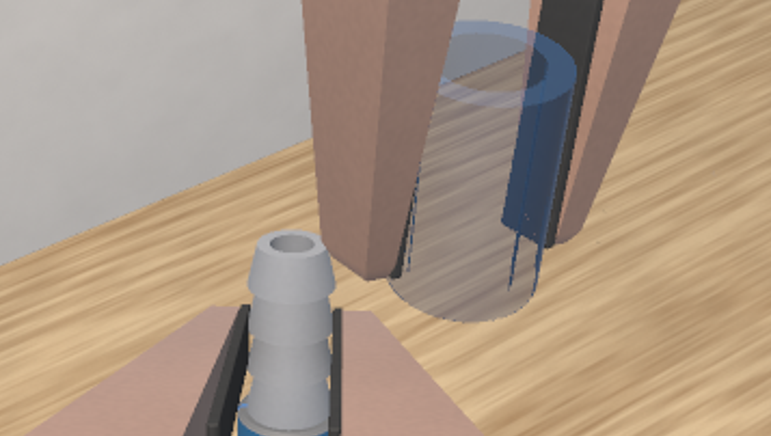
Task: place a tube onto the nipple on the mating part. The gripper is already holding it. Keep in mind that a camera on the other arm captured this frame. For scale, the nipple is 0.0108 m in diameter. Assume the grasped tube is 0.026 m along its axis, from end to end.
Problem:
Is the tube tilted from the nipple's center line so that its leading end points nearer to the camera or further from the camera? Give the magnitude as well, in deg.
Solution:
14 degrees further
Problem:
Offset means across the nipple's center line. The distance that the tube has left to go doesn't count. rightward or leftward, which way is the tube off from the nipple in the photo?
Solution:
rightward
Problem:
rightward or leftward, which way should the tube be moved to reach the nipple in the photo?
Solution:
leftward
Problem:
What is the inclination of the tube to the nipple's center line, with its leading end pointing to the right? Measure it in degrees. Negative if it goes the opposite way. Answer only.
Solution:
-2
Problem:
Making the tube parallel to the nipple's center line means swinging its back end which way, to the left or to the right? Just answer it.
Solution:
left
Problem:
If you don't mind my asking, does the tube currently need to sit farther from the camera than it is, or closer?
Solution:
farther
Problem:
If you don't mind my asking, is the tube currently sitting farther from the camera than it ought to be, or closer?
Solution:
closer
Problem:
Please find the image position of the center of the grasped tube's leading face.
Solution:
[459, 272]
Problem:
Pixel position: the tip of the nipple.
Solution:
[292, 243]
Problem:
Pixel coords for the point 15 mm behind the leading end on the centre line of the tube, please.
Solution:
[475, 157]
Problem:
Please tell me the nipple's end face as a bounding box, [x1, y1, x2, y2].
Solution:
[257, 229, 327, 258]
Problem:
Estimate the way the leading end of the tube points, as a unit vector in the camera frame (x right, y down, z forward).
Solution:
[-0.04, 0.82, 0.57]
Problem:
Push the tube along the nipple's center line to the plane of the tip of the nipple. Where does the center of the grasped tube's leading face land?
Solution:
[457, 305]
